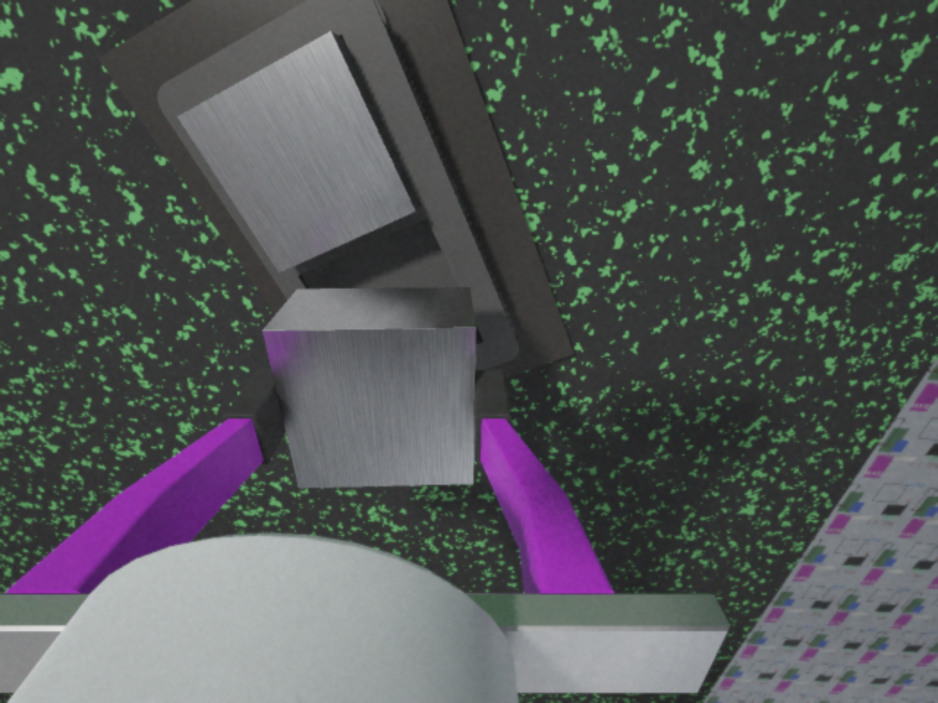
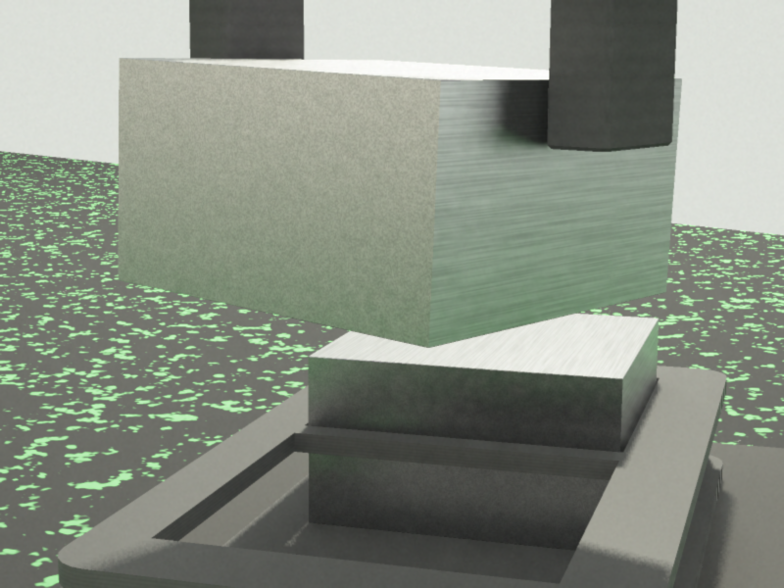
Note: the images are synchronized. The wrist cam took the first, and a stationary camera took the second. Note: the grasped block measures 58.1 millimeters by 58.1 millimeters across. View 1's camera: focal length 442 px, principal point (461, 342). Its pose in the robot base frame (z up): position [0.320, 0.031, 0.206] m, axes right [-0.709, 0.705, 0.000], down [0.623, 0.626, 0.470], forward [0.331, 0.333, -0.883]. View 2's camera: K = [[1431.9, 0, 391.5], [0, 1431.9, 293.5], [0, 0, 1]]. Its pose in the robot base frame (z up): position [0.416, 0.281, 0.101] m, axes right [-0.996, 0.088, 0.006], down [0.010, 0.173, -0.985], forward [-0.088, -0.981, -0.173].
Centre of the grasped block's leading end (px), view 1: (390, 362)
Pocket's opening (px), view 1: (394, 310)
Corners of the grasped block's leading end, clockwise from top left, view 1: (297, 289), (470, 287), (468, 424), (322, 427)
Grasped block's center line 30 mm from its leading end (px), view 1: (379, 411)
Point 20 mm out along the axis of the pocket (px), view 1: (387, 330)
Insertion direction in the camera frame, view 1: [0.00, -0.47, 0.88]
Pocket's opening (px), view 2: (405, 496)
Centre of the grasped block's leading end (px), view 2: (397, 286)
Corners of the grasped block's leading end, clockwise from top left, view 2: (118, 280), (375, 244), (666, 292), (428, 348)
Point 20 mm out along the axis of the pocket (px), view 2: (406, 372)
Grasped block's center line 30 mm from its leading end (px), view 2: (405, 83)
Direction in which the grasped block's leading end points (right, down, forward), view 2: [-0.04, 0.98, 0.18]
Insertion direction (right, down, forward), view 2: [-0.01, 0.98, 0.17]
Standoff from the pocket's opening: 34.6 mm
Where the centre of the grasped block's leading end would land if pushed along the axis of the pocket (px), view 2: (395, 508)
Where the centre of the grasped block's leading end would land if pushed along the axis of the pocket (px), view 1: (401, 322)
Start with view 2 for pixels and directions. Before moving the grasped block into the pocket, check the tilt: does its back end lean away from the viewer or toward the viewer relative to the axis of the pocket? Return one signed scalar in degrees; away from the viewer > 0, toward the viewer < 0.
-1
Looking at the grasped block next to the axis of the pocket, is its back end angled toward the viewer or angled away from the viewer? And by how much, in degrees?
Toward, 1°
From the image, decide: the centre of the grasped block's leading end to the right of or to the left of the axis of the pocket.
Left
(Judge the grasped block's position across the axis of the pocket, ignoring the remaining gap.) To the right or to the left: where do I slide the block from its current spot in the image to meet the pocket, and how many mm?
To the right, 1.5 mm
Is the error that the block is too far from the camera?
No
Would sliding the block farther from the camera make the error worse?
No
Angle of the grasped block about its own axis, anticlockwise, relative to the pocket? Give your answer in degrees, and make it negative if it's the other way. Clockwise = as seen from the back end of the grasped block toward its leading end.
-23
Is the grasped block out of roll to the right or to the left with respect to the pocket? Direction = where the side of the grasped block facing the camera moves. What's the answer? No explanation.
Left
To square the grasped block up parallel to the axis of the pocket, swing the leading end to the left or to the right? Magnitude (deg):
Right, 2°
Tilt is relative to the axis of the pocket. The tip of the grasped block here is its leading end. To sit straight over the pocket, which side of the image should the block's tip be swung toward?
Right
